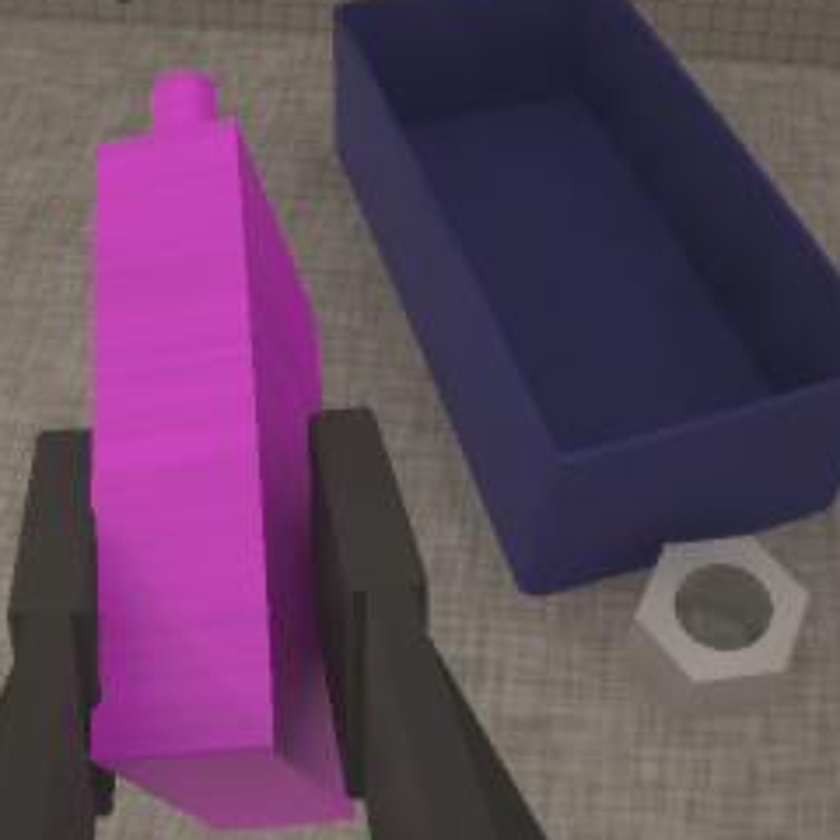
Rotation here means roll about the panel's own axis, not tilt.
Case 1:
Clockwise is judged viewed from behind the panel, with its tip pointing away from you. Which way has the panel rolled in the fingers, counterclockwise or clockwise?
counterclockwise

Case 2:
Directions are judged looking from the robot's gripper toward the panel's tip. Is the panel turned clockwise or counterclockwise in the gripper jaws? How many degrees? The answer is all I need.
counterclockwise, 13.3°

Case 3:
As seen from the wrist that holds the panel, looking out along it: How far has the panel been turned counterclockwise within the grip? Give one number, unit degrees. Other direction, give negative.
13.3
